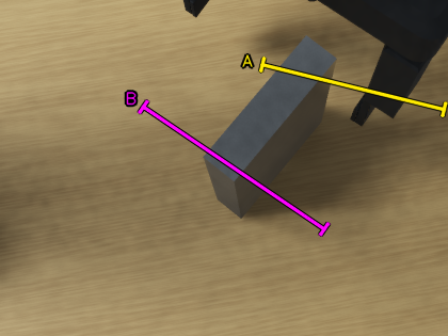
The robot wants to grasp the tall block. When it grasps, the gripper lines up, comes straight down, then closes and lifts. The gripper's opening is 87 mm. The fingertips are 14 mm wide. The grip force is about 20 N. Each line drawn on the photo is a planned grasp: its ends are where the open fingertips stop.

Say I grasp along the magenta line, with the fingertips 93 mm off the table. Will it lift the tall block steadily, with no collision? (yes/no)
no
